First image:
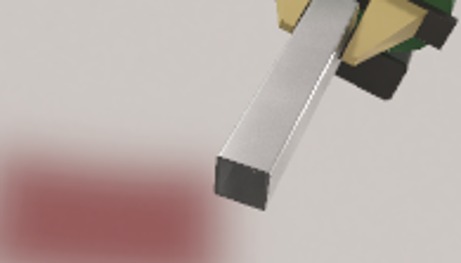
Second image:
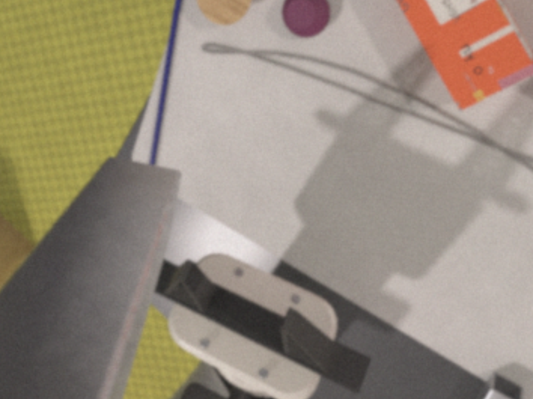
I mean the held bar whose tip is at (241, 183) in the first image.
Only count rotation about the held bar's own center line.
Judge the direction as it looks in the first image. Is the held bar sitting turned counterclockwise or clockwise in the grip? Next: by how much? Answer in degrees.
12 degrees counterclockwise
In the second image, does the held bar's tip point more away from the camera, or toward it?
Away
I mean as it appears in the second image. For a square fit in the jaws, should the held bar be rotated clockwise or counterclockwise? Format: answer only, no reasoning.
Counterclockwise
